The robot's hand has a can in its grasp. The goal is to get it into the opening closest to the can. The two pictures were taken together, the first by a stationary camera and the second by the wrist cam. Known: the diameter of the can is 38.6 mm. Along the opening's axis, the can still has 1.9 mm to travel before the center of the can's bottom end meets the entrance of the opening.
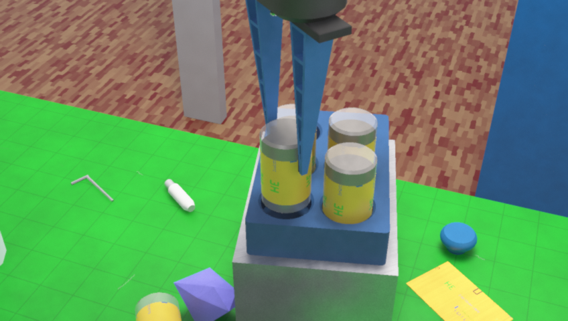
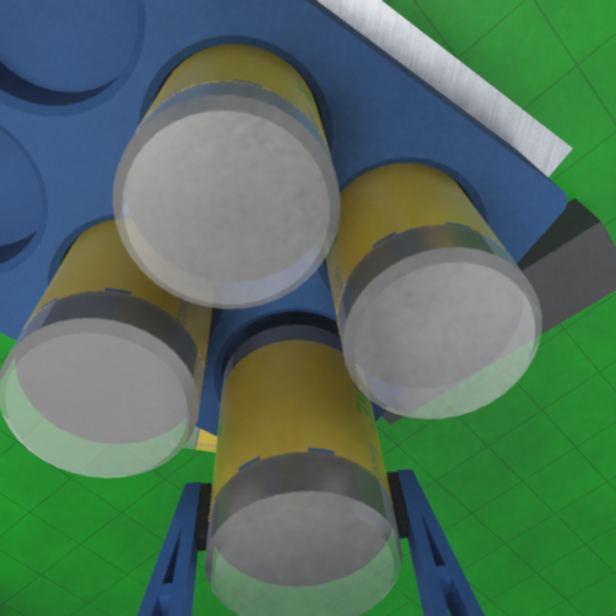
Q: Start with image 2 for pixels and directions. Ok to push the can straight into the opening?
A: Yes. It's lined up and straight, so push it straight in.
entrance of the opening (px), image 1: (286, 200)
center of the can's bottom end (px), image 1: (286, 198)
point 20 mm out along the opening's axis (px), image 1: (286, 180)
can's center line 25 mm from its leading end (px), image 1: (286, 173)
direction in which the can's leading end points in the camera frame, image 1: [0.00, 0.79, 0.61]
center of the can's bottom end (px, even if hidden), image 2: (294, 381)
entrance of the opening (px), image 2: (294, 377)
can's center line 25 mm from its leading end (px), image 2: (297, 441)
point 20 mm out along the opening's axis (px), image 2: (297, 423)
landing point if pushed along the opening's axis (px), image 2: (294, 377)
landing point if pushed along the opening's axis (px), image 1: (286, 200)
